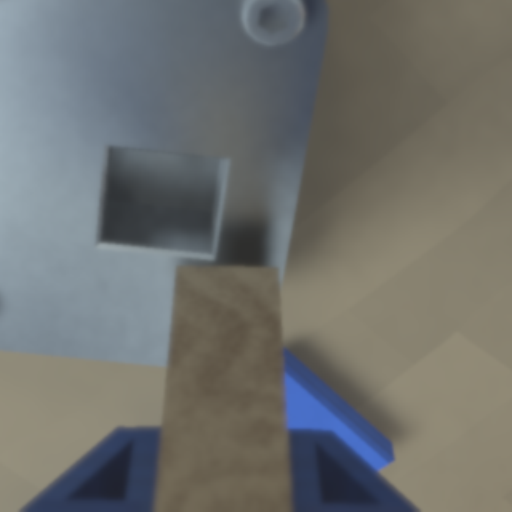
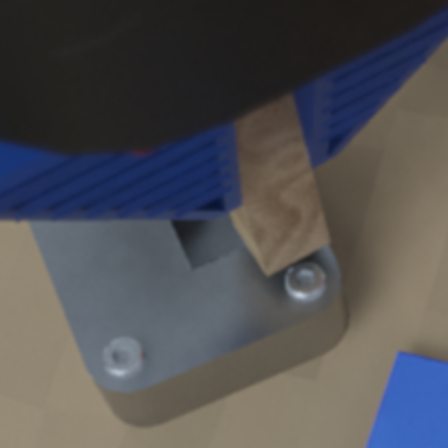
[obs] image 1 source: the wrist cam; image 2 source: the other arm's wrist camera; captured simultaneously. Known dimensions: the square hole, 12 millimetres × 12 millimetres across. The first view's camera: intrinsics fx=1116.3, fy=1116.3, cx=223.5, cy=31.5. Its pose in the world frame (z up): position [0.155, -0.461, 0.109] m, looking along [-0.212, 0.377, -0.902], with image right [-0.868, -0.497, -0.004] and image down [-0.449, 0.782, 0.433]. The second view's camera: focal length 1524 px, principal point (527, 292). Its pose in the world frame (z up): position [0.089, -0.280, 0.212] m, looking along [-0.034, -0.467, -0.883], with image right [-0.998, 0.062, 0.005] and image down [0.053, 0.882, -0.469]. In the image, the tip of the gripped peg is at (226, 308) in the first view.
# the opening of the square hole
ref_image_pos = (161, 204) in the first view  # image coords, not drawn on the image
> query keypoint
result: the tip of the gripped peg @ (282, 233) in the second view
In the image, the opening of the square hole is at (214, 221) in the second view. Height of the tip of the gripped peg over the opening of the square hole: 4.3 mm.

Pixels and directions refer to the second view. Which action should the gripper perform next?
Roll the gripped peg 6 degrees clockwise, as seen from its tail end. Move the gripped peg 9.0 mm to the left and 8.1 mm further from the camera. Then slide it straight in.

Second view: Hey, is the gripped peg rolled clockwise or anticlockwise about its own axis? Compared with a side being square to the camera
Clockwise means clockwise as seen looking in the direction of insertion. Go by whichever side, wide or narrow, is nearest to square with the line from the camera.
anticlockwise

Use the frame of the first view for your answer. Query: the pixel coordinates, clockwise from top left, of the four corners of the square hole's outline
(108, 148), (225, 161), (211, 256), (99, 245)

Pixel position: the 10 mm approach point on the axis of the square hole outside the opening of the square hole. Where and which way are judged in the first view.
(155, 264)

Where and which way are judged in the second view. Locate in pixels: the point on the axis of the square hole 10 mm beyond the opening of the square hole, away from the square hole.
(202, 186)

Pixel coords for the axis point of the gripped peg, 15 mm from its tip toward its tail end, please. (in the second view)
(264, 177)

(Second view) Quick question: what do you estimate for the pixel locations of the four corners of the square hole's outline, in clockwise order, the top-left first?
(163, 206), (237, 176), (265, 237), (191, 267)

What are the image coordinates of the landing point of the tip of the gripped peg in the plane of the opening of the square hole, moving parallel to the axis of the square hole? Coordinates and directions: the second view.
(286, 248)

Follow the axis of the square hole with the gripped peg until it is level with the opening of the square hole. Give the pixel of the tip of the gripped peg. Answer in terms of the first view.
(226, 282)
